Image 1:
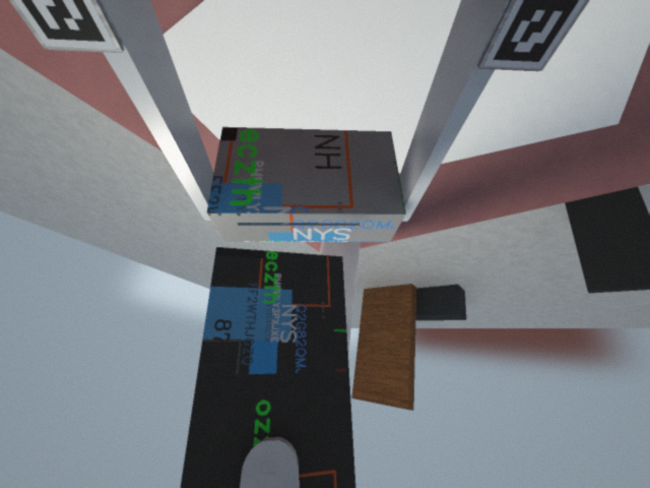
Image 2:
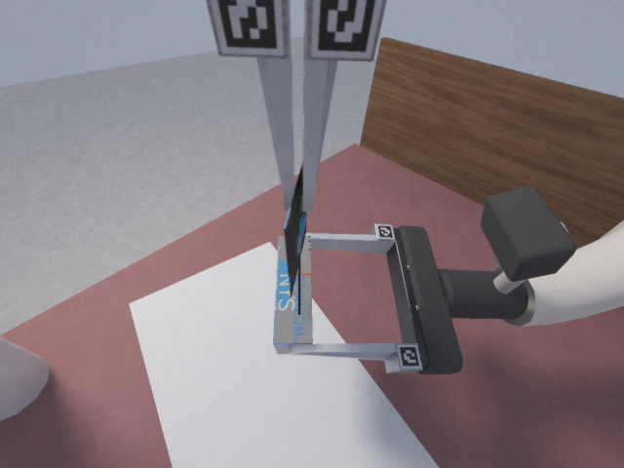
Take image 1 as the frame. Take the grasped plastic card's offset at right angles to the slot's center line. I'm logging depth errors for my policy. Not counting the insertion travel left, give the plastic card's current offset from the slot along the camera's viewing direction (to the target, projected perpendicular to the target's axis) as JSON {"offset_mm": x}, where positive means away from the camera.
{"offset_mm": 1.3}

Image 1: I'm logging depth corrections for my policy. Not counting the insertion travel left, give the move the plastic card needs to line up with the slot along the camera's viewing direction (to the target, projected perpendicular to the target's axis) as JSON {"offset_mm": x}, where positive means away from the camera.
{"offset_mm": -1.3}

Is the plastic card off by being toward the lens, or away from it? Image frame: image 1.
Away from the lens, 1.3 mm.

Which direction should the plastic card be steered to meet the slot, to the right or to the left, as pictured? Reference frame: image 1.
It should be steered to the right.

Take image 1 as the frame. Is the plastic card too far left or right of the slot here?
left

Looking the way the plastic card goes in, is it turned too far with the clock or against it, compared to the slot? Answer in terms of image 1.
With it

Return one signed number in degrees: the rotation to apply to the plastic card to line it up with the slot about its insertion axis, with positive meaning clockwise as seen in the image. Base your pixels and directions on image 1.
-11

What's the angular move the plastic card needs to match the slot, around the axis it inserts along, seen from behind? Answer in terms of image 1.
11 degrees counterclockwise

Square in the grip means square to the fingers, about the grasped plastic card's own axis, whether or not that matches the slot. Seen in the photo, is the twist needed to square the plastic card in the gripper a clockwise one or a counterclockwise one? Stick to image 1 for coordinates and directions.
It's a counterclockwise twist.
